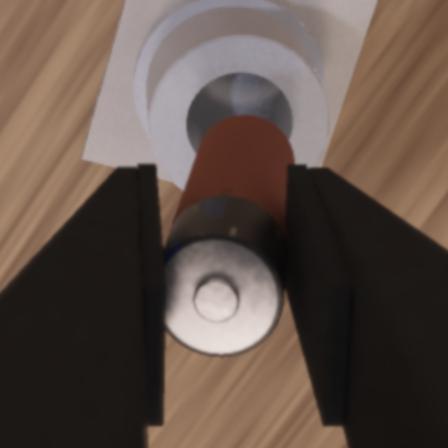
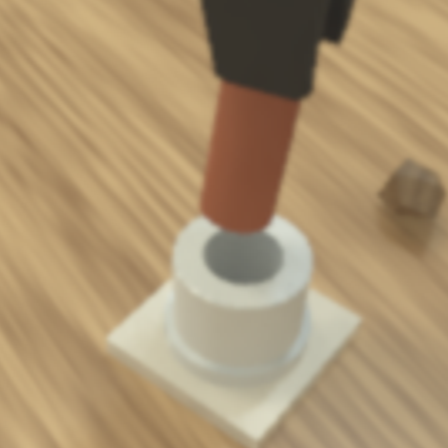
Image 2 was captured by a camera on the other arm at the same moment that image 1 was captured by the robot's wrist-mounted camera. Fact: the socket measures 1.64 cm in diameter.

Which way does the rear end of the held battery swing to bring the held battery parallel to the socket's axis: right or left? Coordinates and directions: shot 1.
Right
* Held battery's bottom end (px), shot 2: (236, 211)
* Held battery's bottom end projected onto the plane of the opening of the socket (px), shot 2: (233, 251)
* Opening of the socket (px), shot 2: (243, 254)

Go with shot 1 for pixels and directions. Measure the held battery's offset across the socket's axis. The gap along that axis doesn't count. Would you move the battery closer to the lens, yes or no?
Yes
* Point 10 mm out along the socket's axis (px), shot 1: (245, 146)
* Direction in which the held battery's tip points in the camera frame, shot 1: [0.14, -0.21, 0.97]
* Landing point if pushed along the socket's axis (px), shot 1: (239, 137)
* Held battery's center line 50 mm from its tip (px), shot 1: (217, 297)

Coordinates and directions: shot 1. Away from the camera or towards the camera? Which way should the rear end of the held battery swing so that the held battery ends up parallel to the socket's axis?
Away

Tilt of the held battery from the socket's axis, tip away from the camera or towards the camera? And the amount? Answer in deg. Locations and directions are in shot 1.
Away, 6°
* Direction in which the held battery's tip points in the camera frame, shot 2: [-0.12, 0.69, 0.71]
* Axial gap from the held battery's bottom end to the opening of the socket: 0.0106 m
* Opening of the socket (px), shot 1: (239, 123)
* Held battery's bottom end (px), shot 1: (245, 161)
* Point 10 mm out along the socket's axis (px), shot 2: (246, 217)
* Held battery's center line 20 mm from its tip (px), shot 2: (255, 120)
